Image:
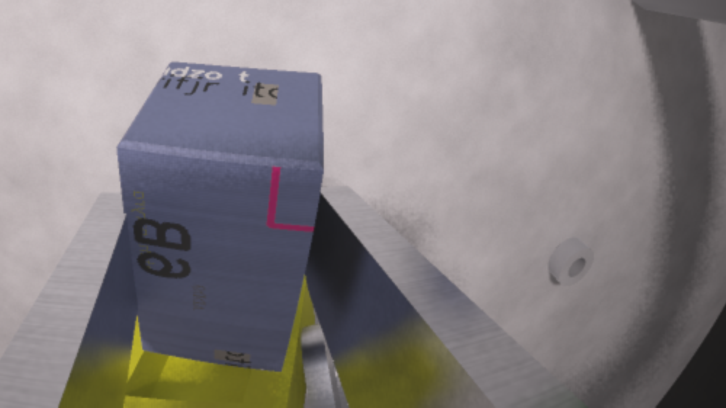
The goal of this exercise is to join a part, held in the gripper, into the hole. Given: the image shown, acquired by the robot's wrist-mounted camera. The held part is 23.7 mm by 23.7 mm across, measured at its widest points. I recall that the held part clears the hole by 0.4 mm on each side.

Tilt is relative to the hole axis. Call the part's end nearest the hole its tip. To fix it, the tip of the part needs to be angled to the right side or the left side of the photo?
It needs to be angled to the right side.
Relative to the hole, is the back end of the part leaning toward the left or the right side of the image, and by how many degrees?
Toward the right side, 11.5 degrees
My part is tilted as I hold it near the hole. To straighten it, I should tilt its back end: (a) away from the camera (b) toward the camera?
a
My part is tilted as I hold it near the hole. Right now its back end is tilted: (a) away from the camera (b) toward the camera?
b
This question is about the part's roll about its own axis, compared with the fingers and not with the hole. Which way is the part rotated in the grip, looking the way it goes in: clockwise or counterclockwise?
clockwise
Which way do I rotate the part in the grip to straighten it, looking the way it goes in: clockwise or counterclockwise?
counterclockwise
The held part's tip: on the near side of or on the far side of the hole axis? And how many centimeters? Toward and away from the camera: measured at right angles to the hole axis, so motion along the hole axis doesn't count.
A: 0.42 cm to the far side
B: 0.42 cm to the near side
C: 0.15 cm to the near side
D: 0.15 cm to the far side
B
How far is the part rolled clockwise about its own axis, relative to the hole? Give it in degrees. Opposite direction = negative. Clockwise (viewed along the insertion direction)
-1.6
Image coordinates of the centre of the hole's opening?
(196, 355)
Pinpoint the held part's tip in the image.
(223, 312)
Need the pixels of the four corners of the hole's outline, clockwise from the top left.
(160, 317), (265, 314), (242, 402), (120, 395)
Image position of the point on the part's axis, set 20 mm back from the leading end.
(227, 241)
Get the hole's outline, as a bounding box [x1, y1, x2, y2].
[120, 314, 265, 402]
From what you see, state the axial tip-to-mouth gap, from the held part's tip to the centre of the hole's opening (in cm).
1.26
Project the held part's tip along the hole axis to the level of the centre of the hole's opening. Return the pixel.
(238, 355)
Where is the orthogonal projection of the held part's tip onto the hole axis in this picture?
(178, 313)
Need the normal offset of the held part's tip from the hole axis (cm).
0.89
